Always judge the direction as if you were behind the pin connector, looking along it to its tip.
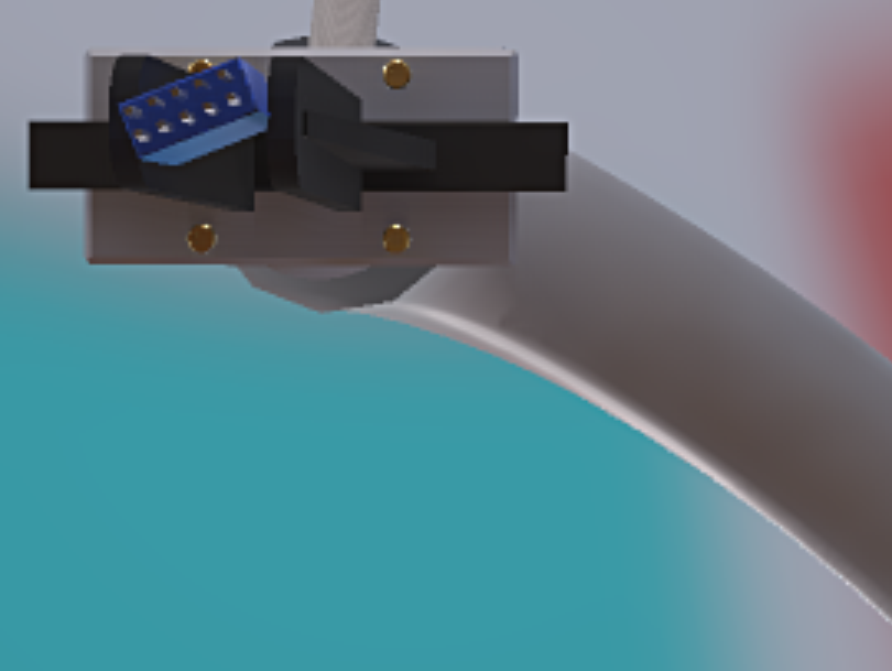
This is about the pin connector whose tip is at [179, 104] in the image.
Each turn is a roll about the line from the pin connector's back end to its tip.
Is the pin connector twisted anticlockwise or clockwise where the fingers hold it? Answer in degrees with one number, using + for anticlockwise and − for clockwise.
-21
